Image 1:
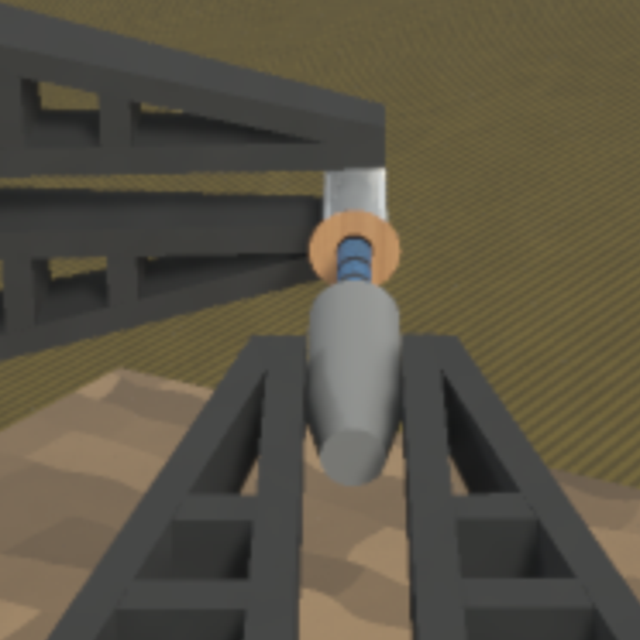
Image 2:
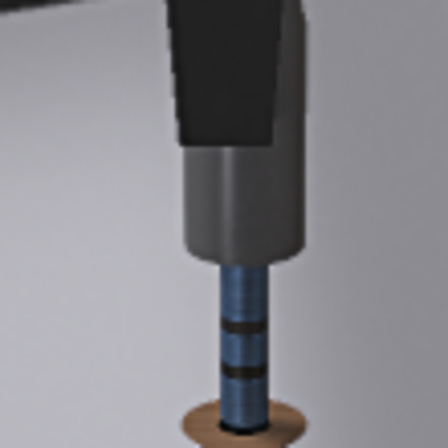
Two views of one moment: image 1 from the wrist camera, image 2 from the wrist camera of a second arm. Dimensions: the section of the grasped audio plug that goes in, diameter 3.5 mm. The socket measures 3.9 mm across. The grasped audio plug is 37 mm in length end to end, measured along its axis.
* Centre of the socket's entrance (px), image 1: (354, 250)
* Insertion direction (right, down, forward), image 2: [0.00, 0.95, 0.30]
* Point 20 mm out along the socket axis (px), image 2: (244, 166)
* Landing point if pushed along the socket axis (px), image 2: (244, 424)
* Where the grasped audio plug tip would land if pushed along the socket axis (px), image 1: (354, 251)
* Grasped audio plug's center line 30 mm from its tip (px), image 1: (353, 411)
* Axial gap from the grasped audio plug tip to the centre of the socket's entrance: 0.2 mm
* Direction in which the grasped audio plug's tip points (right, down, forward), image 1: [0.00, -0.32, 0.95]
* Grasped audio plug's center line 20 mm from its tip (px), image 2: (244, 164)
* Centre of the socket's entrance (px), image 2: (244, 424)
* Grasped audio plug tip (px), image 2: (244, 422)
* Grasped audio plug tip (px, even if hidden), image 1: (354, 251)
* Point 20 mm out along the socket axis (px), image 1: (355, 351)
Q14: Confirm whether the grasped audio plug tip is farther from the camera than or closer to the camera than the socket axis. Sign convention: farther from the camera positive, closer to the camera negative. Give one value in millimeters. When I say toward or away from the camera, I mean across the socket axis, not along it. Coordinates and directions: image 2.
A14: 0.0
